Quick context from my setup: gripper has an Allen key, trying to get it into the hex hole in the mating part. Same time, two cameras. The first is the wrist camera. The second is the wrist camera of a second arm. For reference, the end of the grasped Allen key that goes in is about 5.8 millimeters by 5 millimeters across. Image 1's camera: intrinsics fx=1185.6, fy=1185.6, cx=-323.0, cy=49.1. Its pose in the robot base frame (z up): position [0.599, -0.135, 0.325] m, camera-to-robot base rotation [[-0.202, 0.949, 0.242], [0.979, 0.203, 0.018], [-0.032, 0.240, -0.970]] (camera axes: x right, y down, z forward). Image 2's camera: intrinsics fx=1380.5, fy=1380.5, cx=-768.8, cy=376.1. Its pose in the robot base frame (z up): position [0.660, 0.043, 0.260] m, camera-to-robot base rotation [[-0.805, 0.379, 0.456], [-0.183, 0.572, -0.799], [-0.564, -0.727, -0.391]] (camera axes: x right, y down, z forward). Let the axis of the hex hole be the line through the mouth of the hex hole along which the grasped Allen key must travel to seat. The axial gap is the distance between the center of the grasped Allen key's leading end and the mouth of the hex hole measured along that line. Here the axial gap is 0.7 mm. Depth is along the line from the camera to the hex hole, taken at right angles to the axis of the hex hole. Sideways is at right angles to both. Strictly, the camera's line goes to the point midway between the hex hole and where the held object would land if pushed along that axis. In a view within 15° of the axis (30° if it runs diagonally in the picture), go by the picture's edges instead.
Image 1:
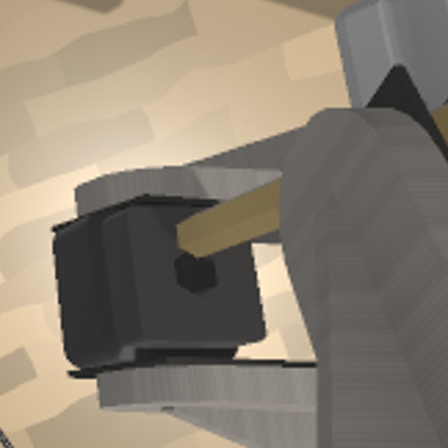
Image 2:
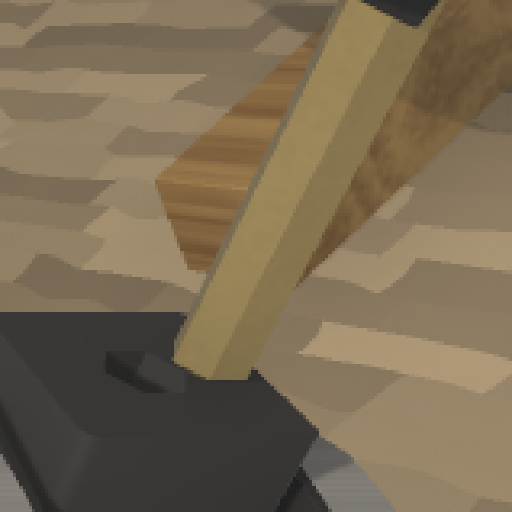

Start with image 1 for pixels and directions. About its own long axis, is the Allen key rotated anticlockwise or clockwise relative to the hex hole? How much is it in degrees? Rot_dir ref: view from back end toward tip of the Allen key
clockwise, 1°
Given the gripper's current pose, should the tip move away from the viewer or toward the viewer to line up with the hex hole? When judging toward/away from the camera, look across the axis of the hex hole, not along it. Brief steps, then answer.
Image 1: tip at [194, 237], hex hole at [195, 272]
Image 2: tip at [207, 364], hex hole at [145, 371]
Let g be the gap along the axis, d the offset away from image 1's camera, and s the offset downward in image 1
s ≈ -4.3 mm
In image 1 it looks 1.7 mm out along the axis: 0.5 g + 0.87 d + 0.02 s = 1.7
In image 2 it looks 2.0 mm out along the axis: 0.88 g - 0.25 d - 0.41 s = 2.0
Solving: g = 0.7 mm, d = 1.6 mm
Answer: toward
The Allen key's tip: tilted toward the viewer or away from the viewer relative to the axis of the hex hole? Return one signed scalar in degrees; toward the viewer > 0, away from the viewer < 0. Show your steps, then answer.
If it were straight, the Allen key would be seen about 31° from end-on
It's seen about 31° from end-on
Its back end leans 31 - 31 = 0°
Answer: 0
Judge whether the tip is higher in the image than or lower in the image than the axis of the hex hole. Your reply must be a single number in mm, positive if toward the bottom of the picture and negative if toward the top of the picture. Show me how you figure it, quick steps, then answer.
Tip at [194, 237], hex hole at [195, 272]
Gap along the axis ≈ 0.7 mm
Pushed straight in, it lands at [191, 238]
Its miss has a component of 33.7 px toward the top of the picture
Scale that way ≈ 7.86 px/mm
Offset = 33.7 / 7.86 = 4.3 mm
Answer: -4.3
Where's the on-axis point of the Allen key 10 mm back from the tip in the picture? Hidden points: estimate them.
[233, 221]
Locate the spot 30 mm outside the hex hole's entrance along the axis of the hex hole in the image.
[331, 225]
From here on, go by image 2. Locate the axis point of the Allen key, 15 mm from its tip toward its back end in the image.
[292, 195]
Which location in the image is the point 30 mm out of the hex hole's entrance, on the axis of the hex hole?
[318, 5]
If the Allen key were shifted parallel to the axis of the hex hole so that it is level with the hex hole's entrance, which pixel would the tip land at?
[203, 372]
